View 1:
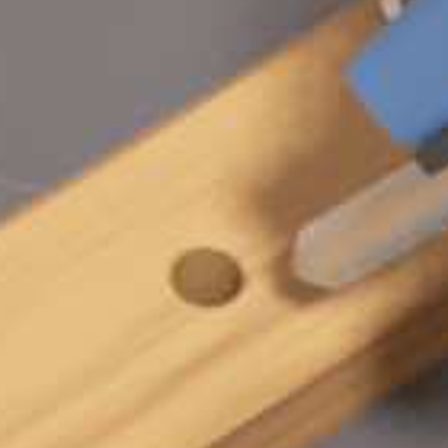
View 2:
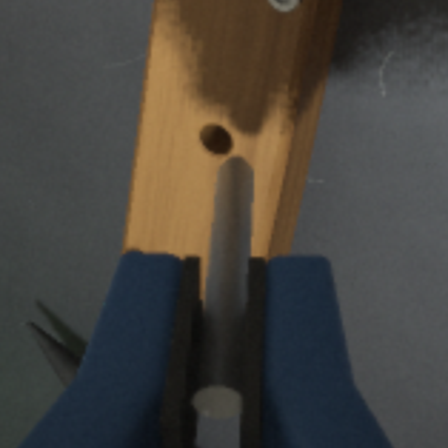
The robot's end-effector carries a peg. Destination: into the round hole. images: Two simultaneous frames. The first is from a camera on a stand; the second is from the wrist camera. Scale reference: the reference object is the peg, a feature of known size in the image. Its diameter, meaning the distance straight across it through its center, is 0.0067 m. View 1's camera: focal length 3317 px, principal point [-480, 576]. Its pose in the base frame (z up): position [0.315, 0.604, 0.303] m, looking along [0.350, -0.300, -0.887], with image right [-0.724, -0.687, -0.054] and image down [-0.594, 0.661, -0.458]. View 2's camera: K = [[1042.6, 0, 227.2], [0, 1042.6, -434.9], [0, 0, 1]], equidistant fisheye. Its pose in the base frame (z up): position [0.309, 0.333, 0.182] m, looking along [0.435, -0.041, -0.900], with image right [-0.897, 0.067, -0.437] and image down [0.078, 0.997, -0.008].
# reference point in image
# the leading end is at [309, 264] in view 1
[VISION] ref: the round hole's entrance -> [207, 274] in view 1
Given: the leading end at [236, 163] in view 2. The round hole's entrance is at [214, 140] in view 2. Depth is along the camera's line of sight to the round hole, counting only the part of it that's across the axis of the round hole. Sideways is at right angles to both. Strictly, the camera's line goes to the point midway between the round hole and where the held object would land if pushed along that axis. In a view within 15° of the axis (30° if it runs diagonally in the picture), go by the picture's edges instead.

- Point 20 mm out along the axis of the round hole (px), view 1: [235, 160]
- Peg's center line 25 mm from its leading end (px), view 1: [432, 192]
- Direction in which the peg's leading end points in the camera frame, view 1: [-0.21, 0.16, 0.96]
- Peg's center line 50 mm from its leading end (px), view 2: [223, 336]
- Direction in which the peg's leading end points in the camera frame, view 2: [0.04, 0.00, 1.00]
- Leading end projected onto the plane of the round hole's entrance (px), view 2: [257, 140]
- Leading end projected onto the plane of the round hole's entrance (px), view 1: [293, 315]
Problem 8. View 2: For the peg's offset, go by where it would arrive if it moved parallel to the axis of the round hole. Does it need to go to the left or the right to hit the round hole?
left
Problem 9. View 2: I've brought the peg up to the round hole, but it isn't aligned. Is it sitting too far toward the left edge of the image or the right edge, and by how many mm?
The right edge, 6.1 mm
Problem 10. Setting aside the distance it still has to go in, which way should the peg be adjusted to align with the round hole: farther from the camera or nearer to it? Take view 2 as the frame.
Farther
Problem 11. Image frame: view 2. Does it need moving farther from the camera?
Yes.
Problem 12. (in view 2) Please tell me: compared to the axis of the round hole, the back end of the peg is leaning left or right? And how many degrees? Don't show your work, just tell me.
Right, 19°
